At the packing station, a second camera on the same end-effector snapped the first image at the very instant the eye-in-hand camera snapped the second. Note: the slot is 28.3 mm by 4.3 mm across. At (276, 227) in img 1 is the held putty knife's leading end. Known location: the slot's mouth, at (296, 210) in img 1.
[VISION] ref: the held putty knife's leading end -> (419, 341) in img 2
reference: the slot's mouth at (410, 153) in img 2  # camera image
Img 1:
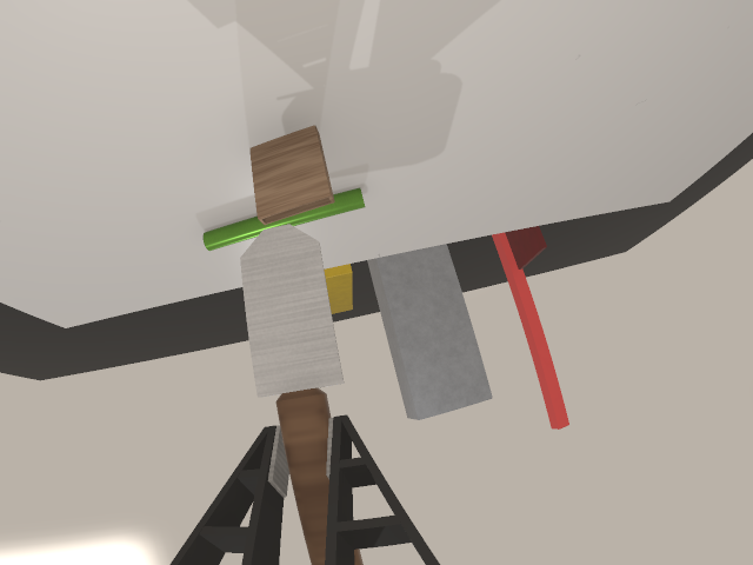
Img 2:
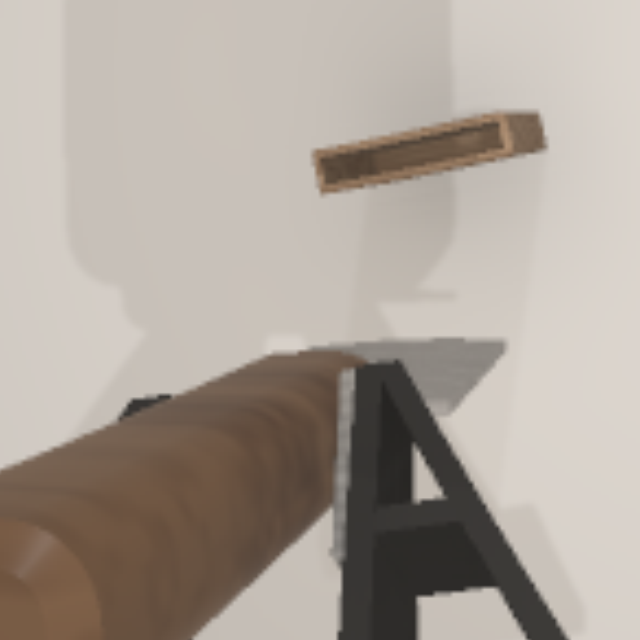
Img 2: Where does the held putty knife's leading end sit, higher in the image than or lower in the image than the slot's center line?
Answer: lower

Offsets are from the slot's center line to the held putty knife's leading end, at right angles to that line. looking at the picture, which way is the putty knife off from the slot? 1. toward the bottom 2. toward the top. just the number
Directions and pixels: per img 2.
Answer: 1

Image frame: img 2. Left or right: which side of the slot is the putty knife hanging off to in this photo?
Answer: right

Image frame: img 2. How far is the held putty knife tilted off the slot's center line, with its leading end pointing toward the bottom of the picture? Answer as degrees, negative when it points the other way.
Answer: 2

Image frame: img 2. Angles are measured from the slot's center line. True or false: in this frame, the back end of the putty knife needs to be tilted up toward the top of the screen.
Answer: False

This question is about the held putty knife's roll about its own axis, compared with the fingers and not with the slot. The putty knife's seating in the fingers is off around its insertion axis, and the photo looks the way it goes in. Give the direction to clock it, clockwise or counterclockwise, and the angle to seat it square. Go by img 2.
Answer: counterclockwise, 8°

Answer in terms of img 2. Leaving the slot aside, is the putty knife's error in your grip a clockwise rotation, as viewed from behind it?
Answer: Yes

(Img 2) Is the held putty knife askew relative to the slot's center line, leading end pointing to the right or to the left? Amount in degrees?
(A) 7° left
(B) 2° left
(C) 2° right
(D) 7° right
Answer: B

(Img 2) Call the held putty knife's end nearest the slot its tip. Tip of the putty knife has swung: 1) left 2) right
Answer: 1

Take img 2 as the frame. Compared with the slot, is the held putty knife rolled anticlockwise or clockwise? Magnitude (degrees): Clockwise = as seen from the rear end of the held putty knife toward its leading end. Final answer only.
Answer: clockwise, 8°

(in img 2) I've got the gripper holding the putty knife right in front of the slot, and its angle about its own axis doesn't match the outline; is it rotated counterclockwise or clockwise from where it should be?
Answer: It's rotated 8° clockwise from where it should be.

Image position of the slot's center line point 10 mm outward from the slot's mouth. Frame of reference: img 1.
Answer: (300, 233)

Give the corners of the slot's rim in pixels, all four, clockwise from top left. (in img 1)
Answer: (261, 219), (328, 197), (331, 202), (265, 223)

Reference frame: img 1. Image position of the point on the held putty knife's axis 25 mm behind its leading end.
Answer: (286, 303)

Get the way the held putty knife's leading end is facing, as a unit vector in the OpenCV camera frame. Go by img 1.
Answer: [-0.19, -0.94, 0.27]

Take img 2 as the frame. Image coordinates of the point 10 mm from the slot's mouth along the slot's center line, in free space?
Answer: (393, 155)

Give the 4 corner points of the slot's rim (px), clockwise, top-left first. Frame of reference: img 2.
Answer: (319, 157), (498, 120), (504, 148), (325, 185)

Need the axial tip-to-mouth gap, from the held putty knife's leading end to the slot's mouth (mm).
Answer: 19 mm

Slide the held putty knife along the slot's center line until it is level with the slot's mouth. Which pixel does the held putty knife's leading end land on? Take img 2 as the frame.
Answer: (449, 321)

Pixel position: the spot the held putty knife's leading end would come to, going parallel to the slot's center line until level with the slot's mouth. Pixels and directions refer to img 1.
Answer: (269, 179)

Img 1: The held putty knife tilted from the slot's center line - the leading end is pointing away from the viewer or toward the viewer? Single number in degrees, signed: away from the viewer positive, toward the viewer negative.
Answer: -2

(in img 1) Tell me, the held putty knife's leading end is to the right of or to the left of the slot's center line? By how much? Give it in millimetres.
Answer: left, 8 mm

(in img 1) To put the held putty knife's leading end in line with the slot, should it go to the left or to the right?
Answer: right
